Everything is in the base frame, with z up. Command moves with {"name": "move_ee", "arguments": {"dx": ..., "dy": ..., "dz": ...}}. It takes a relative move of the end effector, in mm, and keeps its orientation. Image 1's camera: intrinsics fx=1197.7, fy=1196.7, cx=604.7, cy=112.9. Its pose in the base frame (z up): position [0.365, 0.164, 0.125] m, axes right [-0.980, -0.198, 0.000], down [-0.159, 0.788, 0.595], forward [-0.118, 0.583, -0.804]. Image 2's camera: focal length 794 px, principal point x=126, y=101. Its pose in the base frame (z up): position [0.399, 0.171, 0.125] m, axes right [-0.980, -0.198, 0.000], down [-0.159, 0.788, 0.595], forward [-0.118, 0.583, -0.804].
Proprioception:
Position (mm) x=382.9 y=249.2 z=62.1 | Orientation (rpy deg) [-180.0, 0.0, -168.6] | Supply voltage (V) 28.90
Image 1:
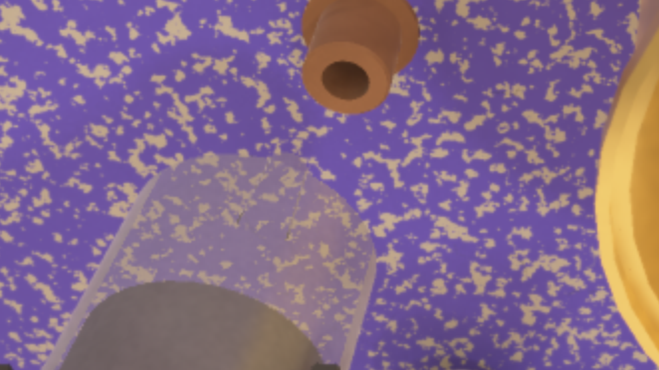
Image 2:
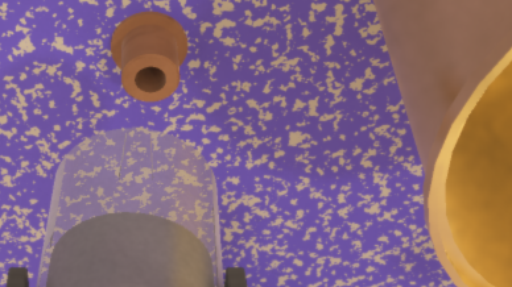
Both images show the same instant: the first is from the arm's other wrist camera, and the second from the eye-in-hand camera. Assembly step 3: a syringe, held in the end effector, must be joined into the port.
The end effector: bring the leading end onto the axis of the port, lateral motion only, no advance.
{"name": "move_ee", "arguments": {"dx": -2.8, "dy": 1.6, "dz": 0.0}}
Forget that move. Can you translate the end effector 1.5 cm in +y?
{"name": "move_ee", "arguments": {"dx": 0.0, "dy": 15.0, "dz": 0.0}}
